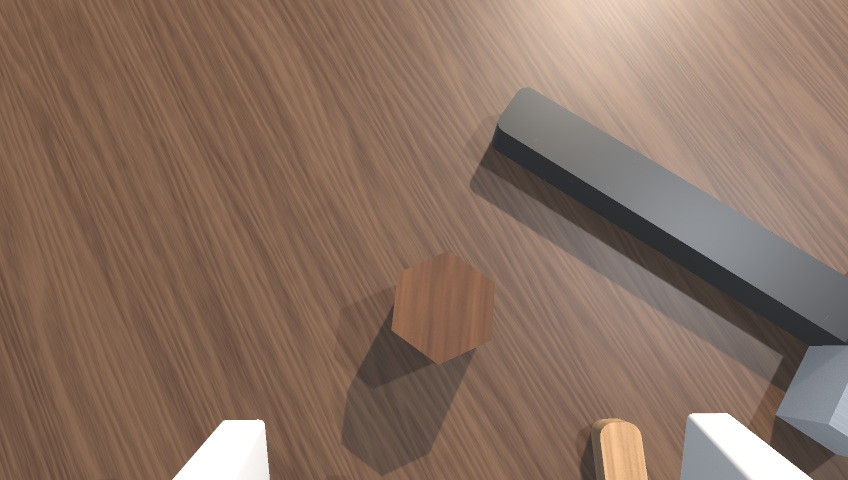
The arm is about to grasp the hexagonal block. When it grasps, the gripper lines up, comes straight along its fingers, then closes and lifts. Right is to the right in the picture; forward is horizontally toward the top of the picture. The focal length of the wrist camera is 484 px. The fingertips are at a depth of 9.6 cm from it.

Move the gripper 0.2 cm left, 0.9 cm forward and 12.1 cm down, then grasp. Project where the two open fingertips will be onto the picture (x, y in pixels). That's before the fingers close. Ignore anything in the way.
(350, 385) and (535, 382)

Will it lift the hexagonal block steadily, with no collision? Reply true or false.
false
